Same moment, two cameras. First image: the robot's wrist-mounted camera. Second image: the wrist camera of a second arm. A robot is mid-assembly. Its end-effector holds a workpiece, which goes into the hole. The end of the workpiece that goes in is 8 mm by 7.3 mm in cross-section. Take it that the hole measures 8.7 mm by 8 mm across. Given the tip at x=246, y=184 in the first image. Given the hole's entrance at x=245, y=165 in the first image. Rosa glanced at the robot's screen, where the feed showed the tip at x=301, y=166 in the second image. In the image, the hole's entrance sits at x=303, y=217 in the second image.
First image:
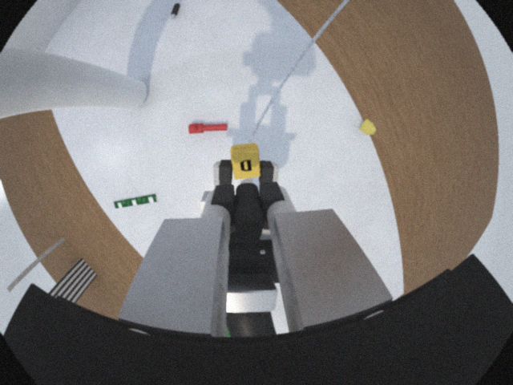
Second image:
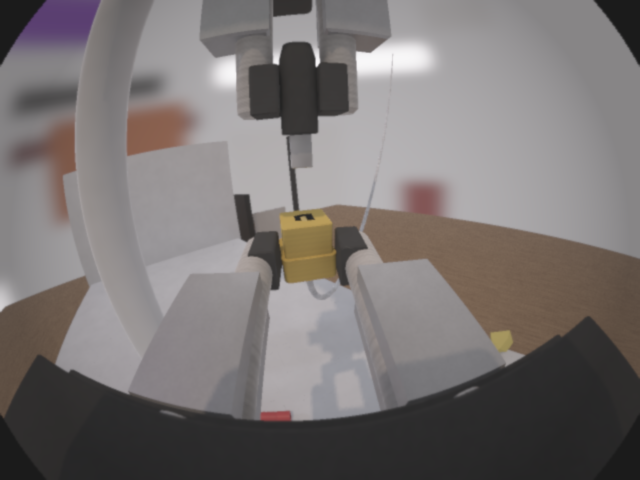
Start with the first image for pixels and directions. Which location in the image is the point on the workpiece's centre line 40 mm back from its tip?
x=249, y=222

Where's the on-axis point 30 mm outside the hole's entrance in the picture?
x=246, y=182

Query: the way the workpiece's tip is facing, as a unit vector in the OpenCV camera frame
[-0.07, -0.45, 0.89]

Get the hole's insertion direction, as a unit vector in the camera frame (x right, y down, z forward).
[-0.07, -0.45, 0.89]

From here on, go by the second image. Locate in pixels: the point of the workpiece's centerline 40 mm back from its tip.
x=296, y=61

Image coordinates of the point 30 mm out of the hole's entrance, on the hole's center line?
x=299, y=144

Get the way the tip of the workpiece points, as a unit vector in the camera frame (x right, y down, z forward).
[0.03, 0.90, 0.43]

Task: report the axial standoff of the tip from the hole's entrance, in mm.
21.7 mm

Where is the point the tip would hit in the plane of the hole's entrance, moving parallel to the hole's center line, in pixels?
x=304, y=221

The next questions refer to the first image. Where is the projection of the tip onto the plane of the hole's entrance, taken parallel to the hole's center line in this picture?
x=246, y=172

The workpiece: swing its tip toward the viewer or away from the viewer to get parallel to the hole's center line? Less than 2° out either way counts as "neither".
neither

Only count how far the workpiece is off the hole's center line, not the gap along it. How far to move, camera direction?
5.3 mm toward the camera.

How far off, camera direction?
5.3 mm too far from the camera.

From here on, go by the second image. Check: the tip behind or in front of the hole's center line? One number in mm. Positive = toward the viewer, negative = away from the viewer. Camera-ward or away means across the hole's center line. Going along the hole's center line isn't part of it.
5.3

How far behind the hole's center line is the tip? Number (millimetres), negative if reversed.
-5.3
